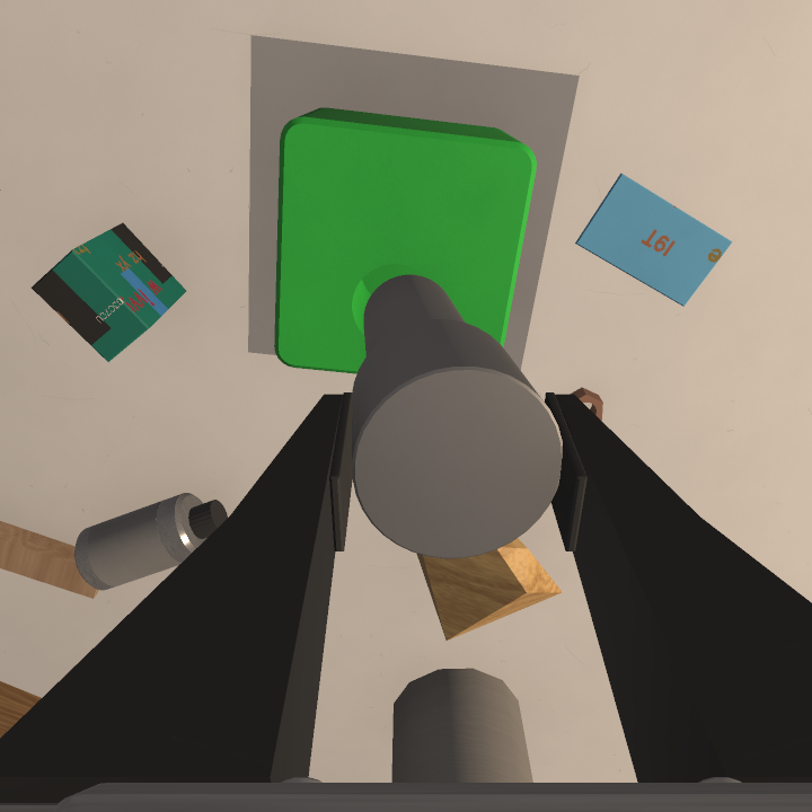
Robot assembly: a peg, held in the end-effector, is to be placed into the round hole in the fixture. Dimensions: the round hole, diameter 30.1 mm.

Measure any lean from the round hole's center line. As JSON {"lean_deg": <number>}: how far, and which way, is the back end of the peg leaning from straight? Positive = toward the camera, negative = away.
{"lean_deg": 5}
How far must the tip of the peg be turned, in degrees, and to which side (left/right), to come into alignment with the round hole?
4 degrees, right
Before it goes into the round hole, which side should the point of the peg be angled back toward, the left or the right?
It should be angled back toward the right.
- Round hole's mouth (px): (395, 307)
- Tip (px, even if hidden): (408, 318)
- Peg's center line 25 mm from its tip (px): (415, 339)
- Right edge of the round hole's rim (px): (439, 308)
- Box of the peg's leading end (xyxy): [369, 279, 447, 356]
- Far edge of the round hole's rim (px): (395, 348)
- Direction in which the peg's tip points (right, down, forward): [-0.08, -0.36, 0.93]
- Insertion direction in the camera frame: [0.00, -0.44, 0.90]
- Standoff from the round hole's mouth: 12 mm
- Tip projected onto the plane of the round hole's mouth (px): (408, 307)
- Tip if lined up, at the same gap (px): (395, 318)
